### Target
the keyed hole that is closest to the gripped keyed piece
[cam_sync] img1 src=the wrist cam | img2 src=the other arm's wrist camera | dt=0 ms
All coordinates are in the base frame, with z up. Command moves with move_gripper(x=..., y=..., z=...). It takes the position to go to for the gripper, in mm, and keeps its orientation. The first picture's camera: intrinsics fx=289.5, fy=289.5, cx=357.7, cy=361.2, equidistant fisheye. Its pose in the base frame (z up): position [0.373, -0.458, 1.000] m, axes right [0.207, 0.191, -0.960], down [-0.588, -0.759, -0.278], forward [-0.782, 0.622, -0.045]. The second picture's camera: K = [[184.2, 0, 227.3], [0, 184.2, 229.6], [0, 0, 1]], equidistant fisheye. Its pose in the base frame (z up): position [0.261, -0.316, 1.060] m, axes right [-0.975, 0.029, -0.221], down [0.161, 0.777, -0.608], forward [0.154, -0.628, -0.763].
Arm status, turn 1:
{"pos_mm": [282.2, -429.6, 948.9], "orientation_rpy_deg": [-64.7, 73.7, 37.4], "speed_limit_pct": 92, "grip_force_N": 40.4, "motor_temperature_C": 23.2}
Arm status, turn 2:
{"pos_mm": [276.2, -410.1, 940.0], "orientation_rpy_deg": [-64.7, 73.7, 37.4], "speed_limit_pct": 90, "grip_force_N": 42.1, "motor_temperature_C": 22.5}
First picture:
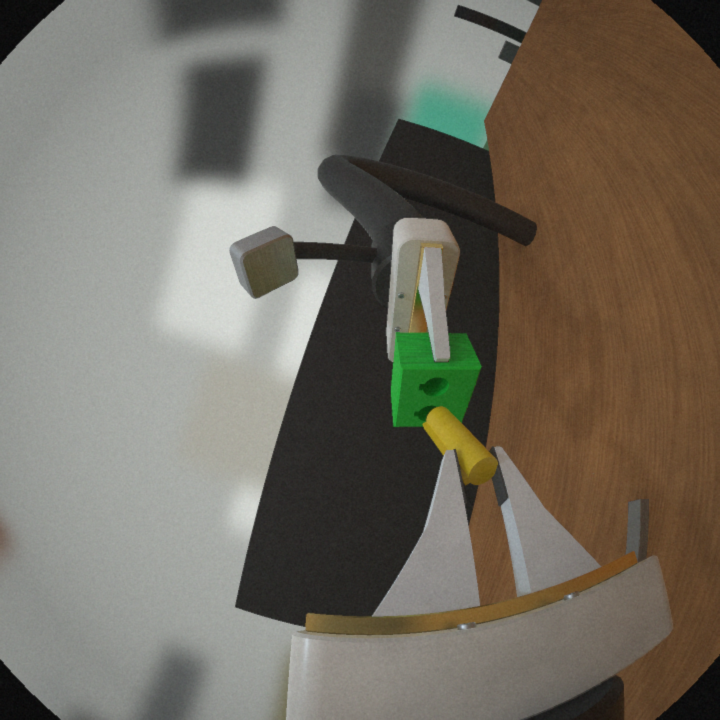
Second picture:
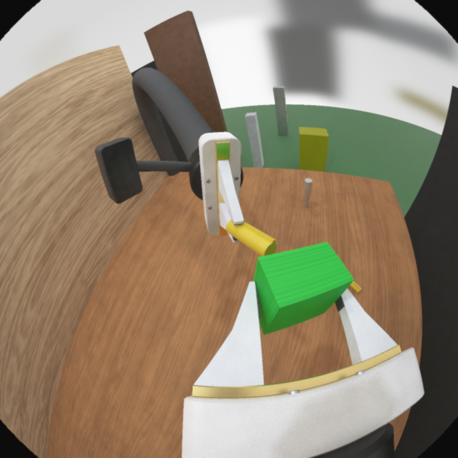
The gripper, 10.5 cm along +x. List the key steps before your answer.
Now at [276.2, -410.1, 940.0]
Move by [105.0, 0.0, 0.0]
x: 276.2 + 105.0 = 381.2
y: -410.1 + 0.0 = -410.1
z: 940.0 + 0.0 = 940.0
So: move_gripper(x=381.2, y=-410.1, z=940.0)

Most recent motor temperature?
22.5 C
